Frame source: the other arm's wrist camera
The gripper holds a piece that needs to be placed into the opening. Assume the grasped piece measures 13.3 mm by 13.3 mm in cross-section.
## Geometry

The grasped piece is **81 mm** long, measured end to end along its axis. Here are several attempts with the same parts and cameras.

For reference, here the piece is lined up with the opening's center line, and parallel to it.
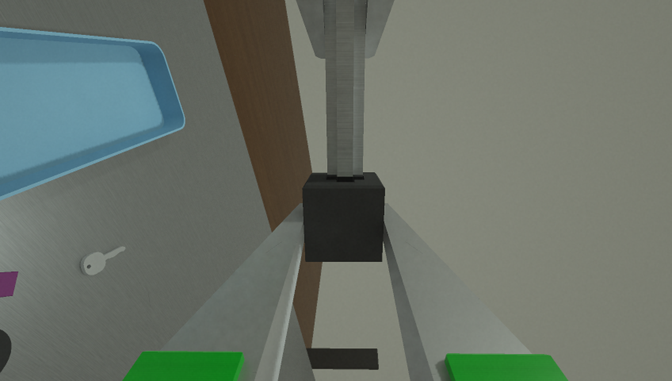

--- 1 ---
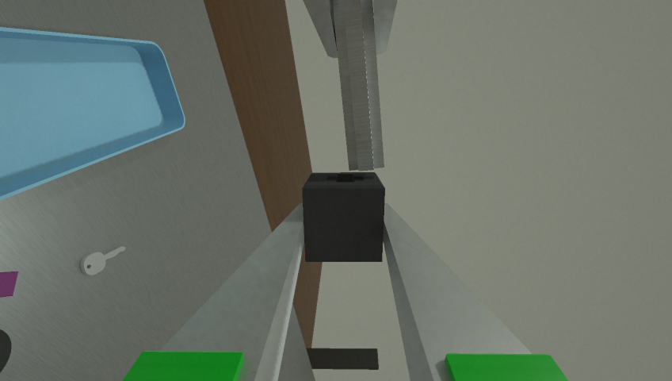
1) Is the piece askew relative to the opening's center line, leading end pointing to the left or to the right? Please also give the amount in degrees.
Right, 6°

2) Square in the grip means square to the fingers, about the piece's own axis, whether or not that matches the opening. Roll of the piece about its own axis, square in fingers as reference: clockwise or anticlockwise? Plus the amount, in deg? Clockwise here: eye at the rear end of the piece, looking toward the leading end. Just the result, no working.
Anticlockwise, 4°

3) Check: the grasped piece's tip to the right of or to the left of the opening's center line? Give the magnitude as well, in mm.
Right, 8.4 mm
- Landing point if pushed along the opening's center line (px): [366, 177]
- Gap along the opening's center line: 3.5 mm
